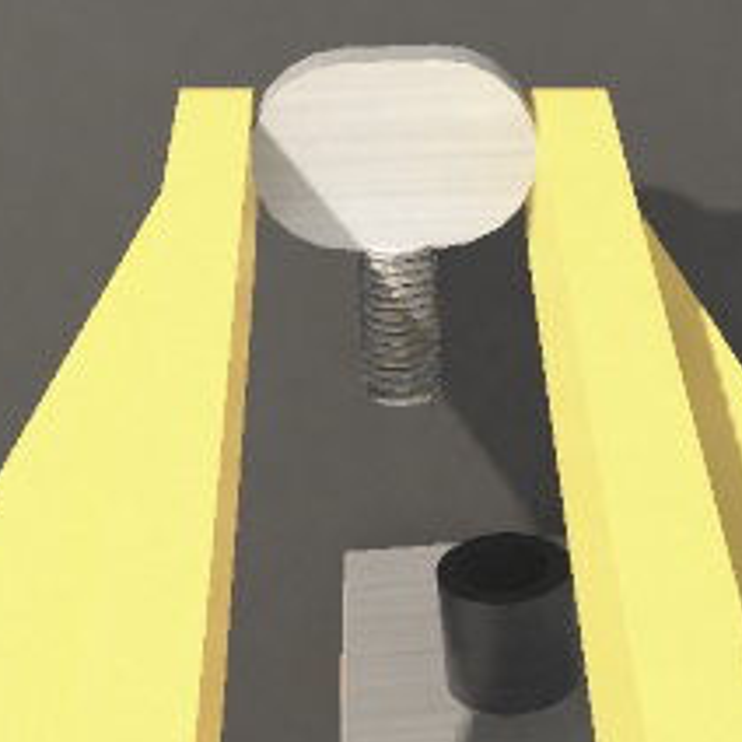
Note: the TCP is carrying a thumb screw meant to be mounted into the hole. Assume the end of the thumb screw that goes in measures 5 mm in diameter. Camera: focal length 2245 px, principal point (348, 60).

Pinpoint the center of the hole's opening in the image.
(503, 567)
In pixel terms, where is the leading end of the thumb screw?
(402, 387)
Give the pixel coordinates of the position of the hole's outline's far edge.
(500, 543)
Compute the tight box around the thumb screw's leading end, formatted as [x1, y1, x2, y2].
[364, 369, 440, 406]
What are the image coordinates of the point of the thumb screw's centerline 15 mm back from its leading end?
(393, 163)
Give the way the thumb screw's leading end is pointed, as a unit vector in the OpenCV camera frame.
[0.04, 0.94, 0.34]
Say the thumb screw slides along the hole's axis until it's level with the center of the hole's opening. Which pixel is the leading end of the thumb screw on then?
(423, 614)
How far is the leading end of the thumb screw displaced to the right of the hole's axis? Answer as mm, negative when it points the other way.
-5.4
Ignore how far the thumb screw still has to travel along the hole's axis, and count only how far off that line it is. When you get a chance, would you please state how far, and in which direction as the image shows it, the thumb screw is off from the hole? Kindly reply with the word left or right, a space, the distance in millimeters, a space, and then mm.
left 5.4 mm
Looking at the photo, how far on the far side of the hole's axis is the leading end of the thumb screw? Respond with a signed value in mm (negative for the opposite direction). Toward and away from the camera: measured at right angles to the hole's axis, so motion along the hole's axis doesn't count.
-4.9
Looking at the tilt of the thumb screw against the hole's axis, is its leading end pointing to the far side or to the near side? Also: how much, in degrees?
1° to the far side
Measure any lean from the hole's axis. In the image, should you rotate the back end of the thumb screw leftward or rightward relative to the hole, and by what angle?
Leftward, 3°
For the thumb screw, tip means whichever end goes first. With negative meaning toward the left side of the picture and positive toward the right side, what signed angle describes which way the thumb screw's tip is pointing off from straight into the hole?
-3°
